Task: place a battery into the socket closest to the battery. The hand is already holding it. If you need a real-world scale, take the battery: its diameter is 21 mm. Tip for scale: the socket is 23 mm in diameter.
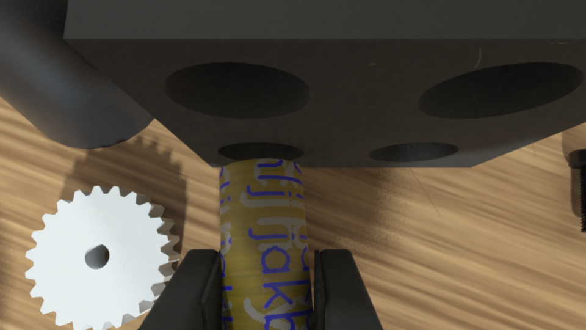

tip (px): [260, 170]
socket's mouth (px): [261, 153]
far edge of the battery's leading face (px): [260, 180]
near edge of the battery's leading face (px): [260, 157]
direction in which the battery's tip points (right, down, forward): [-0.08, -0.95, 0.30]
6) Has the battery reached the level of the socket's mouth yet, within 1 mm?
no
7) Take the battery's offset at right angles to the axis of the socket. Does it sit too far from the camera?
No.
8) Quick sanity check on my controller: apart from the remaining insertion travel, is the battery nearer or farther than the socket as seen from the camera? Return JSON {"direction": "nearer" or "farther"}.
{"direction": "nearer"}
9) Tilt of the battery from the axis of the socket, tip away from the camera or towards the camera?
away
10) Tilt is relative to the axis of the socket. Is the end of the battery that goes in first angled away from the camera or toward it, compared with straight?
away
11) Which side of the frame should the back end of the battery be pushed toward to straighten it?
Left
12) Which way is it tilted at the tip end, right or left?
left
